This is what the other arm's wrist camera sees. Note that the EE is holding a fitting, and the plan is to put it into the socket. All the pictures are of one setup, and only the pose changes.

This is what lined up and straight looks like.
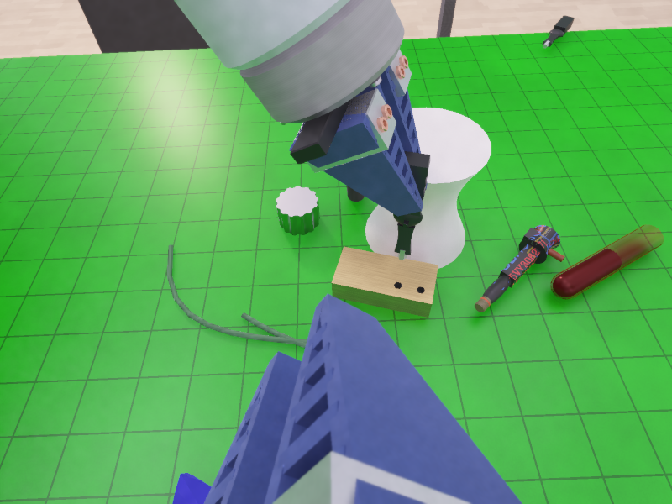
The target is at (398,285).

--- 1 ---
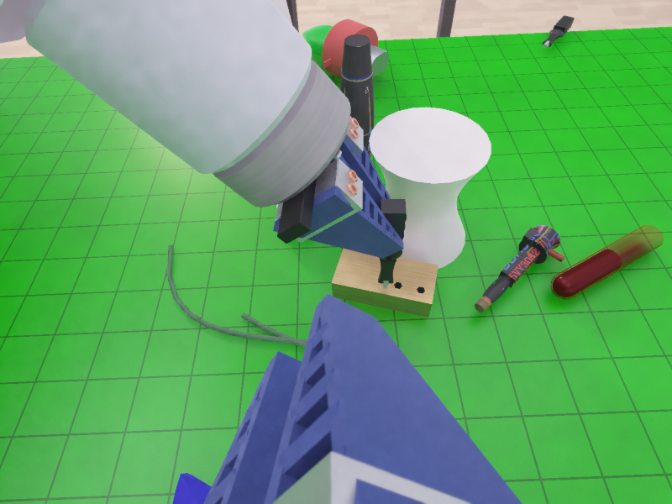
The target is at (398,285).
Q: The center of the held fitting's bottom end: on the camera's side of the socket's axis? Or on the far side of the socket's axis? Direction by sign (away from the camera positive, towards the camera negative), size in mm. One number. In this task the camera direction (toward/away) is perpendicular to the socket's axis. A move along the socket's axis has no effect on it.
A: -4.8
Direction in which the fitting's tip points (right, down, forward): [0.04, 0.61, 0.79]

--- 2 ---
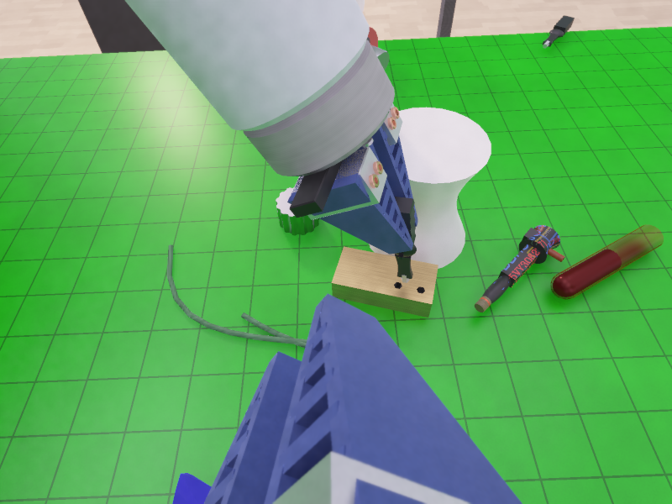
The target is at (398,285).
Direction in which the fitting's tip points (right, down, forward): [0.17, 0.57, 0.80]

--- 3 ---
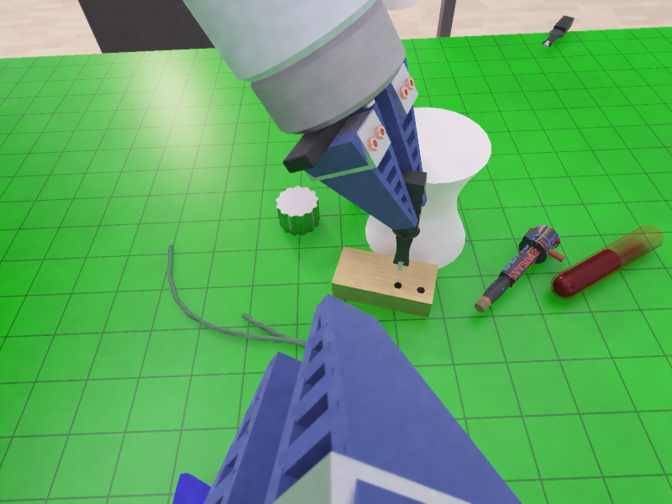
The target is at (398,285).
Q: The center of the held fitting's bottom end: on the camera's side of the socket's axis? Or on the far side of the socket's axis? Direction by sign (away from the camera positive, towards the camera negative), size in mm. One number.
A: 0.0
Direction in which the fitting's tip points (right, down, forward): [0.04, 0.64, 0.77]

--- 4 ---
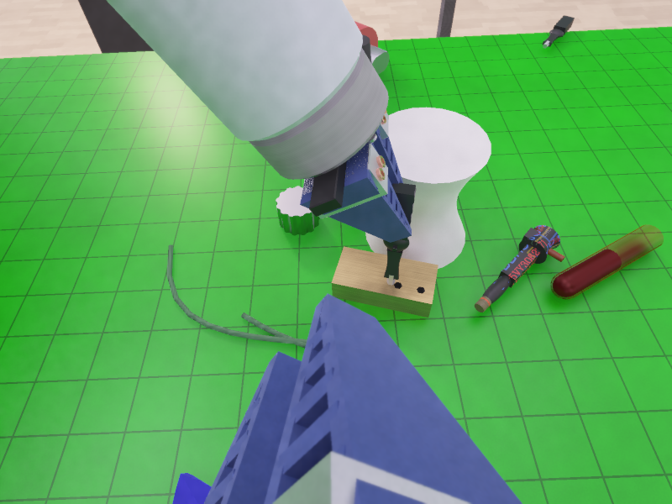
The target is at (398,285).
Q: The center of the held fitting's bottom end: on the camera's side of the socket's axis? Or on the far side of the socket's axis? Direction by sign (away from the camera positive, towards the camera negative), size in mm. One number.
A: 1.2
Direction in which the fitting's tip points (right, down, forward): [-0.01, 0.74, 0.68]

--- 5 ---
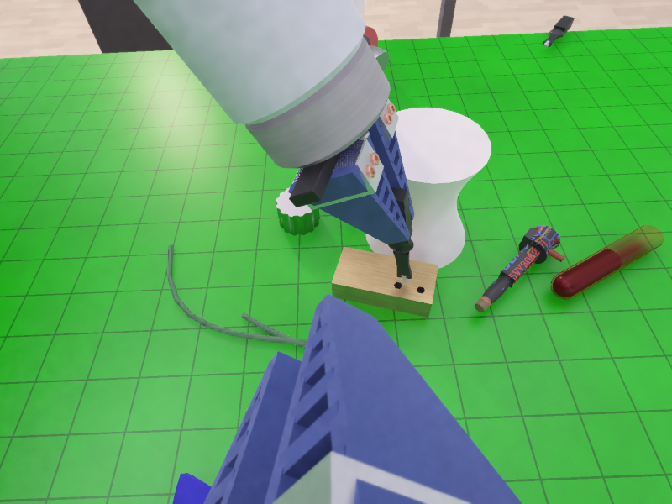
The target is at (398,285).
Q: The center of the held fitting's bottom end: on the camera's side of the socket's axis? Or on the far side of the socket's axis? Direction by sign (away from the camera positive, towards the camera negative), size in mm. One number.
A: 1.1
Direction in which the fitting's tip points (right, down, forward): [0.20, 0.67, 0.72]
